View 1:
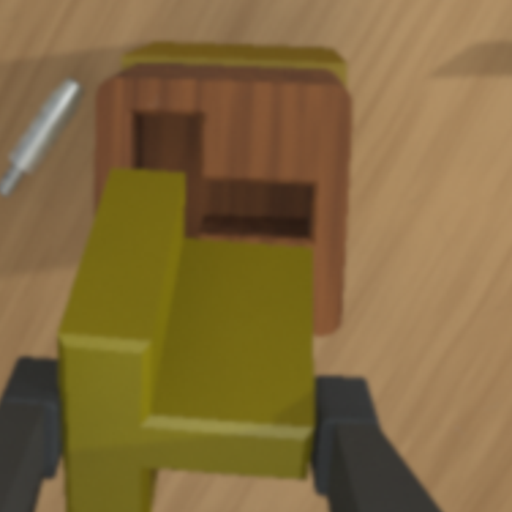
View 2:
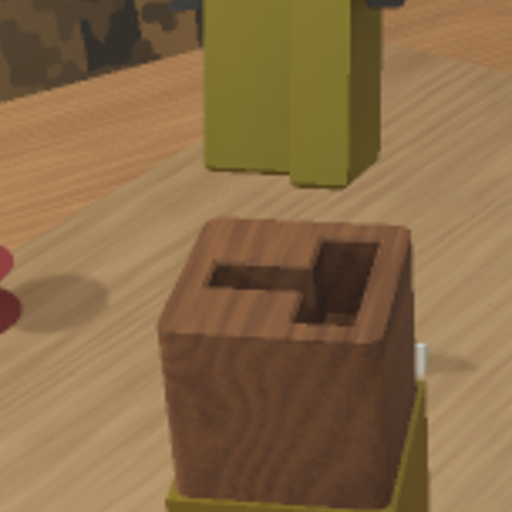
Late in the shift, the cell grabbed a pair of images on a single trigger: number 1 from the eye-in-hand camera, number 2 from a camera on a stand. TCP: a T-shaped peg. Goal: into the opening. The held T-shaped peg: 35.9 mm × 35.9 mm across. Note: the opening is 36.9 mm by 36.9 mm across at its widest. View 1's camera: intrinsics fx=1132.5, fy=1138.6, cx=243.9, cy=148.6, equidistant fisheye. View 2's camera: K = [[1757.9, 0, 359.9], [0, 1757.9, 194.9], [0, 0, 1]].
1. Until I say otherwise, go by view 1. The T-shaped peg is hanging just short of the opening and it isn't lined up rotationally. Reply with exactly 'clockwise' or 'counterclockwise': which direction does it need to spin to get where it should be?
counterclockwise

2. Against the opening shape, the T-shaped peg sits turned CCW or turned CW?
CW

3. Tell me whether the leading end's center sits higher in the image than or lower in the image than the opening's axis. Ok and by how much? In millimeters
Lower, 4.6 mm

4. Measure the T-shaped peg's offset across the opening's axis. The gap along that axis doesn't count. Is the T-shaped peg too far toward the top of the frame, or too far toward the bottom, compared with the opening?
Too far toward the bottom

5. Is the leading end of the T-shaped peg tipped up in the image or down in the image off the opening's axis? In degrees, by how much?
Up, 18°

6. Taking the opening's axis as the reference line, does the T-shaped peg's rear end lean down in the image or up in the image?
Down

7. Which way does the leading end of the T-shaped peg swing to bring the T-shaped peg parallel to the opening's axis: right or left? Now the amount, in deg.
Left, 1°

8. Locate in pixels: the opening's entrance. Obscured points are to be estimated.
[220, 209]

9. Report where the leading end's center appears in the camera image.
[211, 261]

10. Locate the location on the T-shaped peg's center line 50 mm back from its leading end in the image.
[185, 444]

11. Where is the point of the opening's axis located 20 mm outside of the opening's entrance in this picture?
[214, 230]

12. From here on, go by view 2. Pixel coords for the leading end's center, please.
[286, 172]

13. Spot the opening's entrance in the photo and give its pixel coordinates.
[288, 276]

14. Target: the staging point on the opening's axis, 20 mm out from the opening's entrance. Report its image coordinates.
[283, 201]

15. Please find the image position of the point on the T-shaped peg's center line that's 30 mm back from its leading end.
[288, 40]

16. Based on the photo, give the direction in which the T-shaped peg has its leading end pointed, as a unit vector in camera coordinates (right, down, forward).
[-0.02, 0.98, 0.20]

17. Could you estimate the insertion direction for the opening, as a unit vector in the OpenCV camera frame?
[0.04, 0.87, 0.49]

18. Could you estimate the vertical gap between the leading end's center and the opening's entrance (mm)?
24.9 mm

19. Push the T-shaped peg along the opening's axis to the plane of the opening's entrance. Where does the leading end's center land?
[293, 266]

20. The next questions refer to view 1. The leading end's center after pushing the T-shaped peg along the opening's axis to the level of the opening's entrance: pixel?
[218, 231]

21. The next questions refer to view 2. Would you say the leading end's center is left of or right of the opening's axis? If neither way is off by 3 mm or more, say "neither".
neither

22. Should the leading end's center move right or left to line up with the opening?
Left
